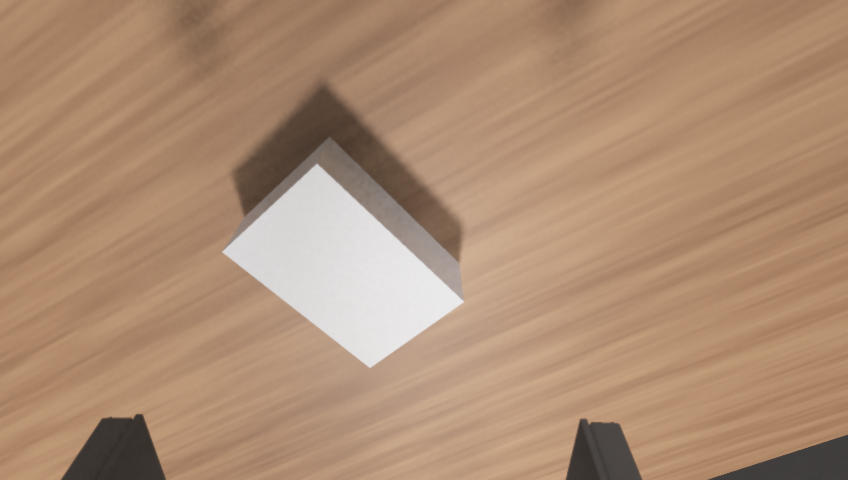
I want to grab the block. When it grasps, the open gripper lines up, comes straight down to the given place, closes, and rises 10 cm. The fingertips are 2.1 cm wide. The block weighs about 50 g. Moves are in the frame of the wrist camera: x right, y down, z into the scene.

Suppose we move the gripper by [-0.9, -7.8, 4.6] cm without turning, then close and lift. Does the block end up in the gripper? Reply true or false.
false

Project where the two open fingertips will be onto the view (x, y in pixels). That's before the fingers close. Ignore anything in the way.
[205, 110] and [493, 115]
